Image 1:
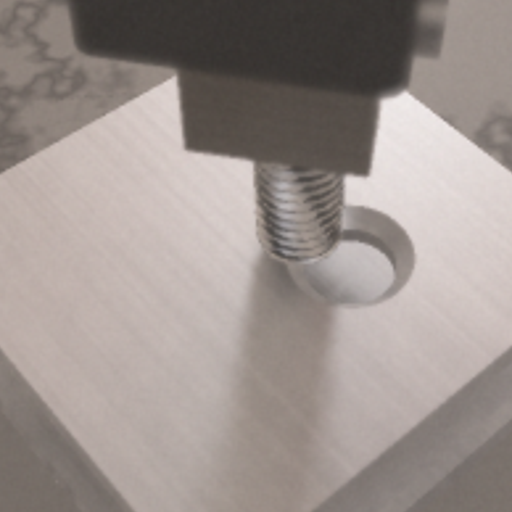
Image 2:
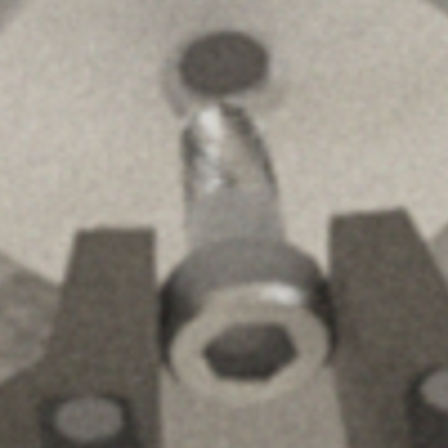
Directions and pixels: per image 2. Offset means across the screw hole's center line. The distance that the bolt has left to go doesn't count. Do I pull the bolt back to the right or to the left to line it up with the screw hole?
right
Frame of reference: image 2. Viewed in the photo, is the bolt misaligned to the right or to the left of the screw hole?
Left
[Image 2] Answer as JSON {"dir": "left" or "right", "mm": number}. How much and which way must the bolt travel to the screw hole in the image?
{"dir": "right", "mm": 1.1}
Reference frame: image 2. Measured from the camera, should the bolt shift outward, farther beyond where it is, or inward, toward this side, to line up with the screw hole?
Inward
